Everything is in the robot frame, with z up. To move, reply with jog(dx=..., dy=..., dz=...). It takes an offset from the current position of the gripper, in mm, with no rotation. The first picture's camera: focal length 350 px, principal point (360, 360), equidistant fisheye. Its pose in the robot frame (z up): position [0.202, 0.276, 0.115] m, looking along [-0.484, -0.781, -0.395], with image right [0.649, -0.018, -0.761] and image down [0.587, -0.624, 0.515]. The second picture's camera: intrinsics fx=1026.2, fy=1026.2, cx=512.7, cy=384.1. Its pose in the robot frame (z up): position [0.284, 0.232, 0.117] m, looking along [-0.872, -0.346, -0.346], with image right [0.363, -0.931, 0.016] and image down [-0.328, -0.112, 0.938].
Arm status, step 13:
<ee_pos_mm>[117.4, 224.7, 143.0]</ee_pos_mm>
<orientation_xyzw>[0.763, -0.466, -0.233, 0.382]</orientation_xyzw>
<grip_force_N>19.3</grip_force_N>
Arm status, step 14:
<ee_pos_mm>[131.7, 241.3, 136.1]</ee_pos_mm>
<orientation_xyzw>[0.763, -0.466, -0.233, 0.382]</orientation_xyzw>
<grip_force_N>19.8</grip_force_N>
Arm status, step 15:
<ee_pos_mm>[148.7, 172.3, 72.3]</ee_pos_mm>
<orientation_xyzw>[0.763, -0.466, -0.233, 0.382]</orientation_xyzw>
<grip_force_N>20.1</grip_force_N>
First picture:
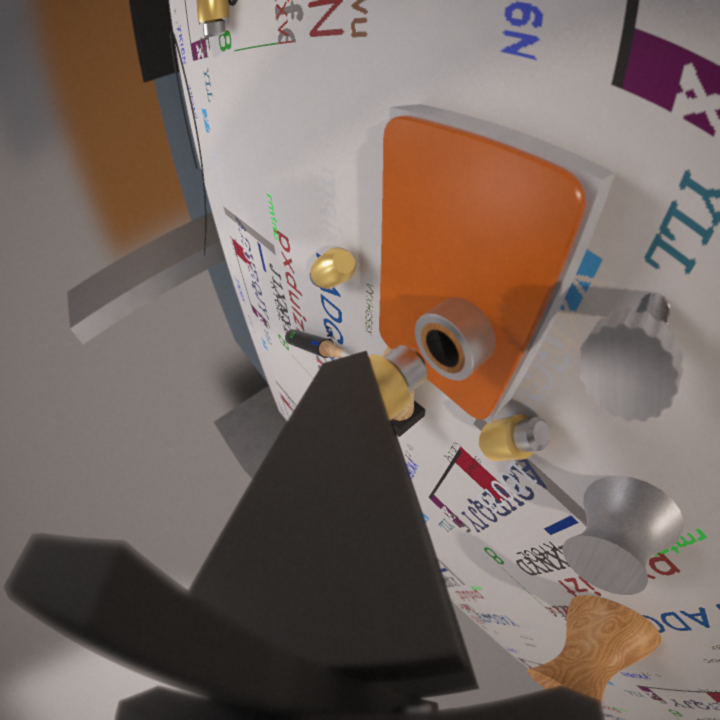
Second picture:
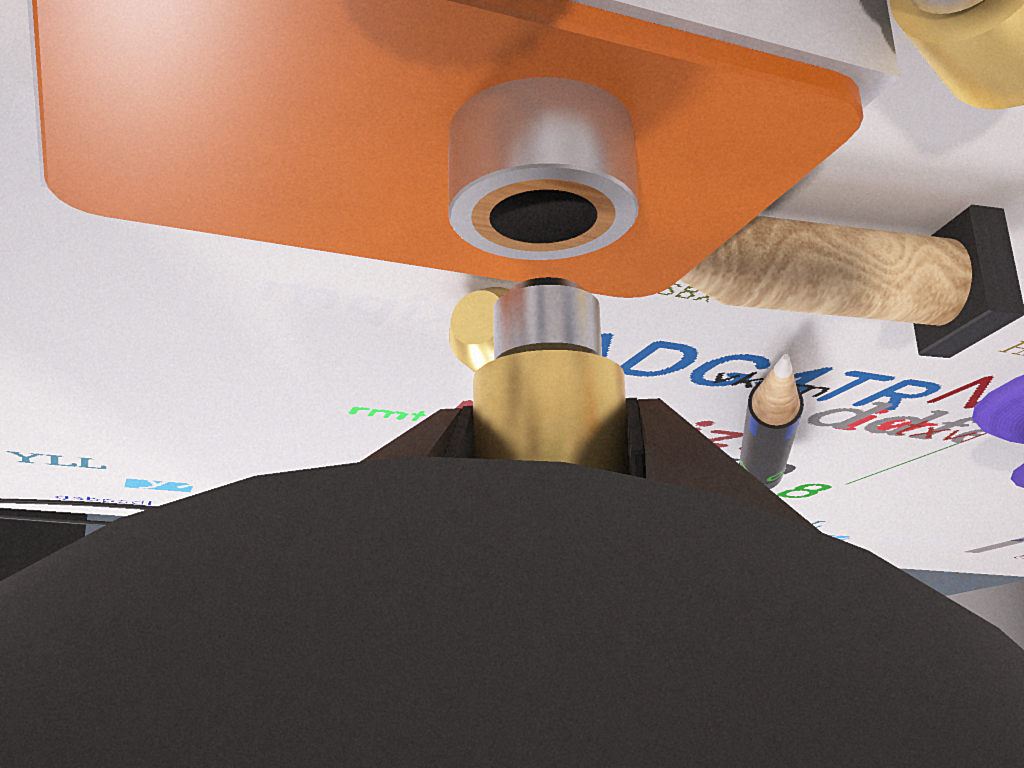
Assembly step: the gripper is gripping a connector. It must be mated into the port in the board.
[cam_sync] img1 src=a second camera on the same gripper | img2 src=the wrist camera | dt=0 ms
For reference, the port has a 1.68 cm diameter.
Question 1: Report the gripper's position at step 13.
[117.4, 224.7, 143.0]
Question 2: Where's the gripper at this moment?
[148.7, 172.3, 72.3]
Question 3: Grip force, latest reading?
20.1 N
